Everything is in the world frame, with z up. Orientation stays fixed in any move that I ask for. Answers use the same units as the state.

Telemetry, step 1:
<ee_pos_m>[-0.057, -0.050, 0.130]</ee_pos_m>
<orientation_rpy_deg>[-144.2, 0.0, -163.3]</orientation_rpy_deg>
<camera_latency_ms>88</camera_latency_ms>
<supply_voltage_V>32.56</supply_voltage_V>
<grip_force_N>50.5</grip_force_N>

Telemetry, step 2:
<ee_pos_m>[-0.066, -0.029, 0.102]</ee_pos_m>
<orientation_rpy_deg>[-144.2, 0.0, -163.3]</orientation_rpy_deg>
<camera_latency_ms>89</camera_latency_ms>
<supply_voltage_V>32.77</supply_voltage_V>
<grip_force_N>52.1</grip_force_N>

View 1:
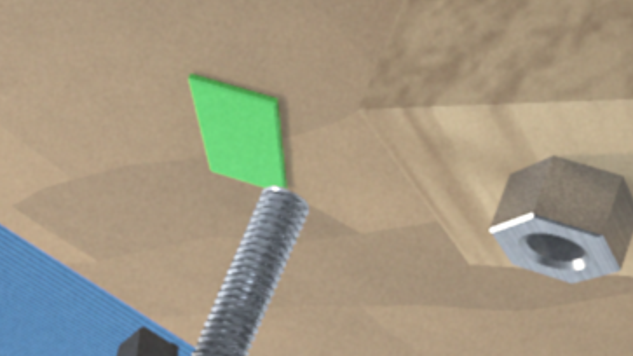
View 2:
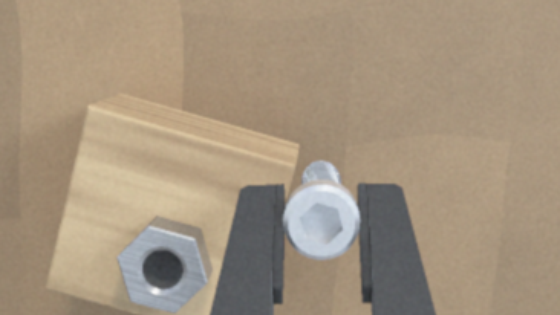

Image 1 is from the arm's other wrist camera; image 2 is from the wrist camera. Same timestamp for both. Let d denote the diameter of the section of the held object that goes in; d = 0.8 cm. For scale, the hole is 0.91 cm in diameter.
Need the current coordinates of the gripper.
[-0.066, -0.029, 0.102]
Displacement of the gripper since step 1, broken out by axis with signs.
[-0.009, 0.021, -0.028]
